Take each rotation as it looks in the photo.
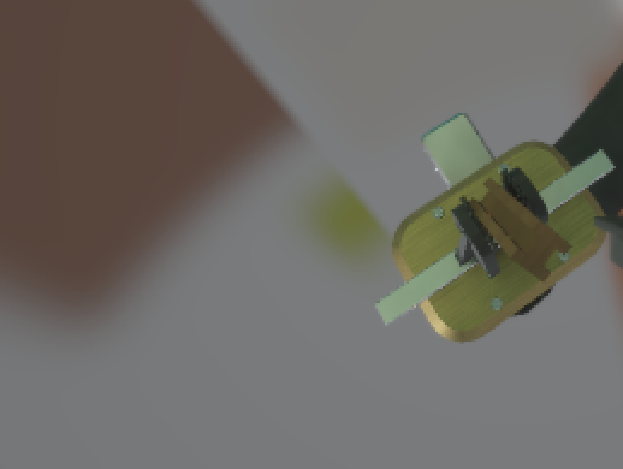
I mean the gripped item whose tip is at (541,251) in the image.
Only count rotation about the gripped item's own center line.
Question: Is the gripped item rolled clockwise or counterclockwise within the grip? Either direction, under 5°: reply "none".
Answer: Counterclockwise
